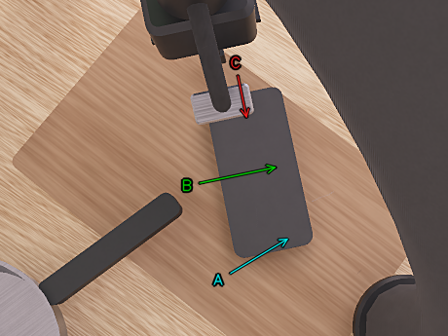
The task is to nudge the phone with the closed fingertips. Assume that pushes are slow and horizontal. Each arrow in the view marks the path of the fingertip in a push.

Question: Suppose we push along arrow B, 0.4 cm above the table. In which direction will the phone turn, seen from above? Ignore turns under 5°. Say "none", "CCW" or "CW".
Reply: none
